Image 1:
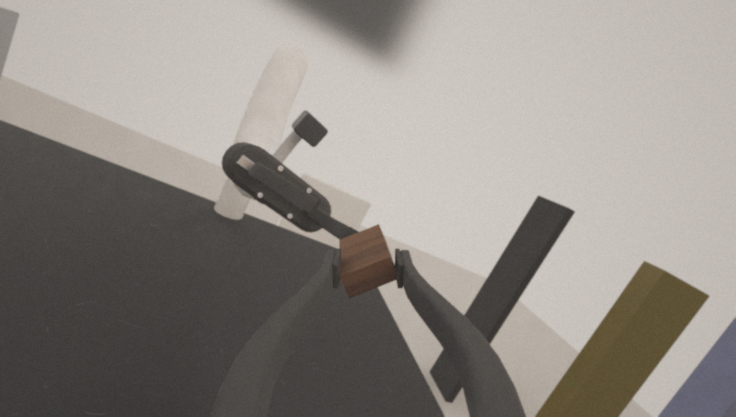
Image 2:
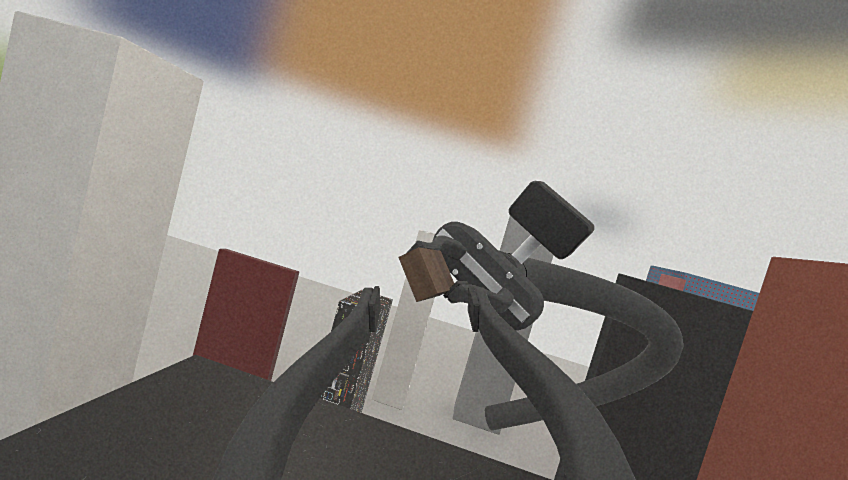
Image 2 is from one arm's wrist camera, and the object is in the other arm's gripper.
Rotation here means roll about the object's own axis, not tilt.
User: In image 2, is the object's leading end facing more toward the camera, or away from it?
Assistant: Toward
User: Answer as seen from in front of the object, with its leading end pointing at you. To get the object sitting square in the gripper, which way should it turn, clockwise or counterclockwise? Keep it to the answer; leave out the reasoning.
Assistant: Counterclockwise
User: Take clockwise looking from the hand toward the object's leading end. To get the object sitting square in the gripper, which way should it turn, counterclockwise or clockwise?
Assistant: Clockwise
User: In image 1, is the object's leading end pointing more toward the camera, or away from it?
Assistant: Away
